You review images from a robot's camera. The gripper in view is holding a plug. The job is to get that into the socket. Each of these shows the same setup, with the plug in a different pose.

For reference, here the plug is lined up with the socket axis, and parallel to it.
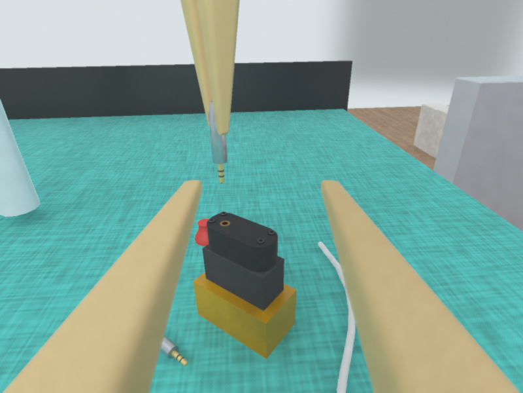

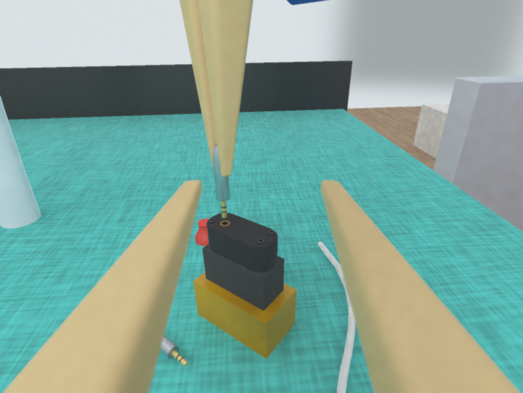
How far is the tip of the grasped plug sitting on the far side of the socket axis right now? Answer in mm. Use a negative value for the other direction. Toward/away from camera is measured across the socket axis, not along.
+0.1
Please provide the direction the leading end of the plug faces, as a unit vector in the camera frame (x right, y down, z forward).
[0.01, 0.89, 0.45]

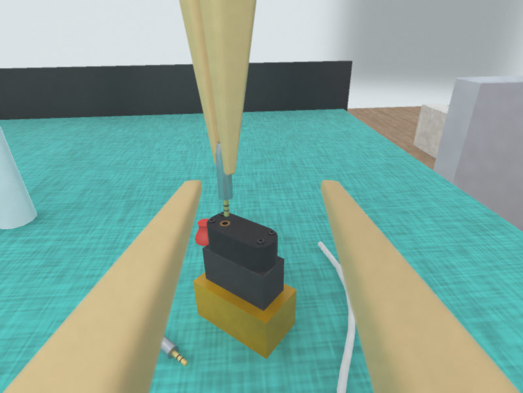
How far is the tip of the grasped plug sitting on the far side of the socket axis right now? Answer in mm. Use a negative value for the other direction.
-4.4
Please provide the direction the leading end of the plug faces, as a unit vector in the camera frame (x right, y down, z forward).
[0.00, 0.87, 0.49]

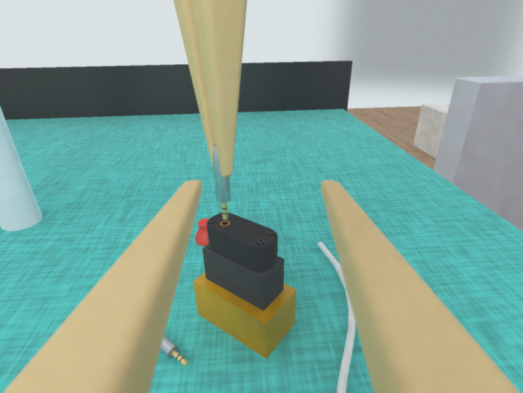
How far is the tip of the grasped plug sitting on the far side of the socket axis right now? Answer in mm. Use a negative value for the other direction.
-5.7
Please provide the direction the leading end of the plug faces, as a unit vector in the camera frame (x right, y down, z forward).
[0.02, 0.90, 0.44]

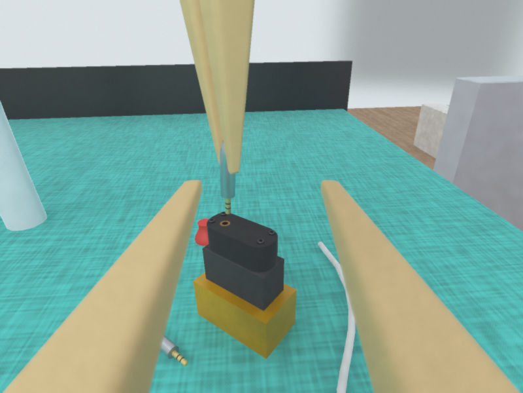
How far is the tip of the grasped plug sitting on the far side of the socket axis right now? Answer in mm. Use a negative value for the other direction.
-4.2
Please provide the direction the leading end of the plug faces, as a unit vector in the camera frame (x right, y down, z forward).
[-0.05, 0.84, 0.54]

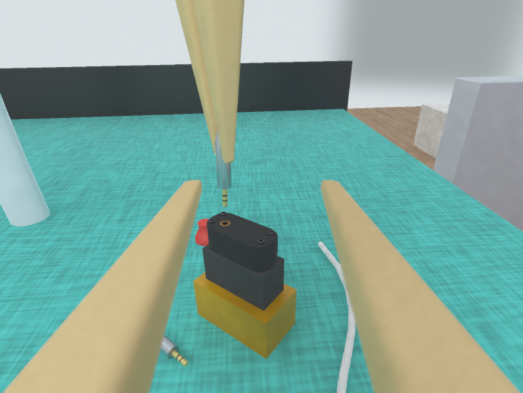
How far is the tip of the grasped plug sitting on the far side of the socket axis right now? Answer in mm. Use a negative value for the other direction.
-0.2
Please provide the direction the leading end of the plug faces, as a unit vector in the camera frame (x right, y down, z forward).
[-0.01, 0.90, 0.44]

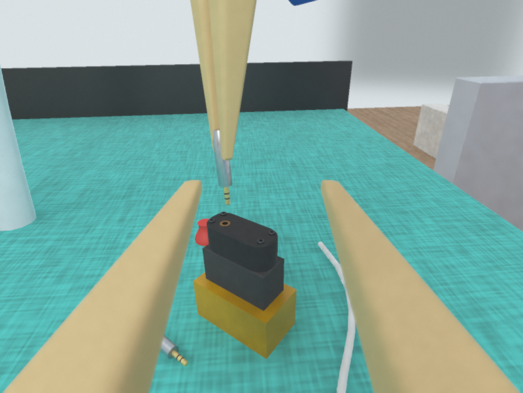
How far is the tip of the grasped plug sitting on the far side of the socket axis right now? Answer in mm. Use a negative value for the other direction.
+4.0
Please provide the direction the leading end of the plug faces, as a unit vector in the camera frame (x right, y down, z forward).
[0.07, 0.92, 0.39]

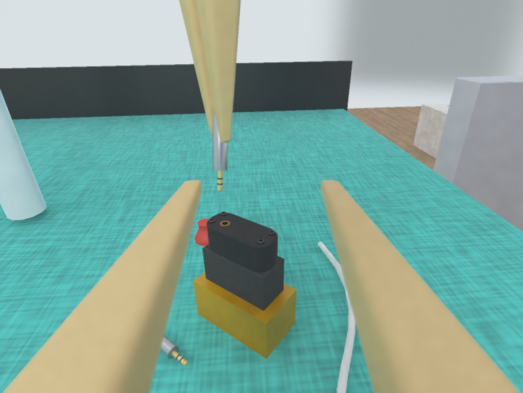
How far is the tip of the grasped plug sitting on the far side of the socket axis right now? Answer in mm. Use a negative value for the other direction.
-0.5
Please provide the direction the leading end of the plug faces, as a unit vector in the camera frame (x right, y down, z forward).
[-0.05, 0.95, 0.31]
